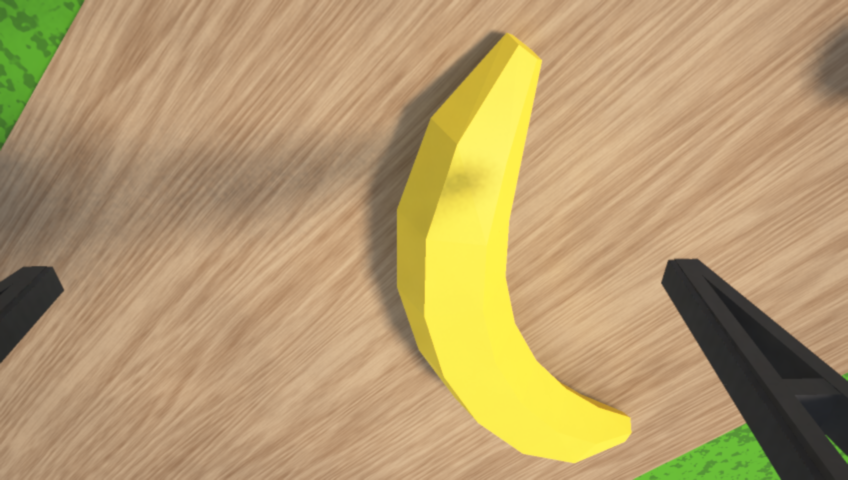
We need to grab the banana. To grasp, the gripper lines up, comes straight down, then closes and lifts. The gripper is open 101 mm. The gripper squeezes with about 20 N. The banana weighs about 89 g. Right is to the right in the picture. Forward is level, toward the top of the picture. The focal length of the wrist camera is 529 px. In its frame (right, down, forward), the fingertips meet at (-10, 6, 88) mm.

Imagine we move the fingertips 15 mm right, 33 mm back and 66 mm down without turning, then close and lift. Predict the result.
It's held firmly, and lifts cleanly.

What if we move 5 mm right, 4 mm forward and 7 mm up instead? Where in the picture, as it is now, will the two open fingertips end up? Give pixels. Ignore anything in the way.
(60, 287) and (722, 279)

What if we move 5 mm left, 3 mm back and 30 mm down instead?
(118, 205) and (582, 200)

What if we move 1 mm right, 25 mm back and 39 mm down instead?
(188, 262) and (585, 257)

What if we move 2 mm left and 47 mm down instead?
(159, 157) and (579, 153)
